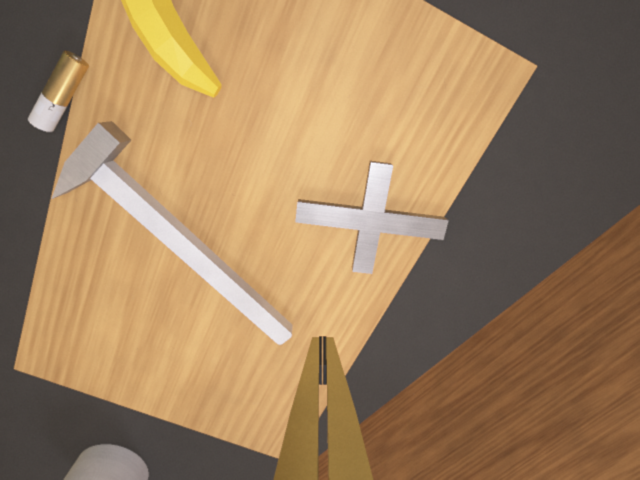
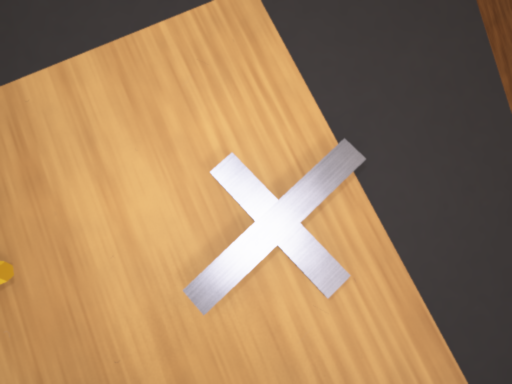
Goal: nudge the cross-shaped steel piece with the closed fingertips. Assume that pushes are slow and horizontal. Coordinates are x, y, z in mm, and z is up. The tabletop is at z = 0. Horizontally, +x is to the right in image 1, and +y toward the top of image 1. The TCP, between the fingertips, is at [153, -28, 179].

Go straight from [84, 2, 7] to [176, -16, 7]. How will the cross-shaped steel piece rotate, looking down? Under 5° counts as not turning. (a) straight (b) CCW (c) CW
a

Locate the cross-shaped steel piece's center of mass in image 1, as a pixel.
[371, 219]
